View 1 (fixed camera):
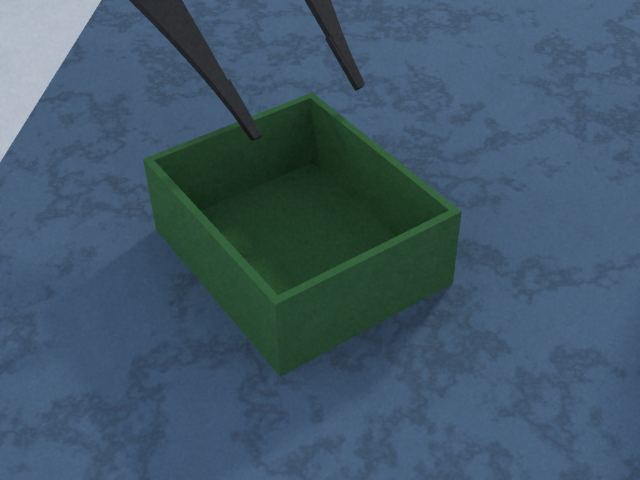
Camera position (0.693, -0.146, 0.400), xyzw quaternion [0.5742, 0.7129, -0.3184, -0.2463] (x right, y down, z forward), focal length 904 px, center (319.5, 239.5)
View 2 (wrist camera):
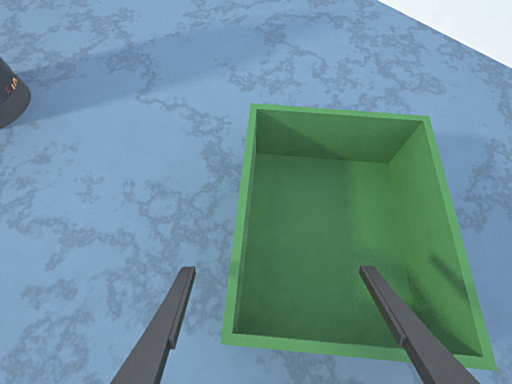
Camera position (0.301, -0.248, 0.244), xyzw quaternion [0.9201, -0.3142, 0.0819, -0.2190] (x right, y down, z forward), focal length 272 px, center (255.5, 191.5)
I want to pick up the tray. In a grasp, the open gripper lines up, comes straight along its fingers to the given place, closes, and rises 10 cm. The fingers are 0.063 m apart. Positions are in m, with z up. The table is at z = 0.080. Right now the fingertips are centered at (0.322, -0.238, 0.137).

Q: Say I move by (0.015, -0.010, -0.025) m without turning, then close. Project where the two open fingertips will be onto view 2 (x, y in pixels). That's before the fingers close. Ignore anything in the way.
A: (244, 277) and (377, 276)

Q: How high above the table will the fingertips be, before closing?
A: 0.032 m

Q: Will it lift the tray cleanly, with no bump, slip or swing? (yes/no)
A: no

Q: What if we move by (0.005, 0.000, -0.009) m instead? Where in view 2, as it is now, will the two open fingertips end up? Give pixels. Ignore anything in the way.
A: (210, 266) and (360, 265)

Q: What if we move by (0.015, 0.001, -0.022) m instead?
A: (230, 258) and (362, 257)
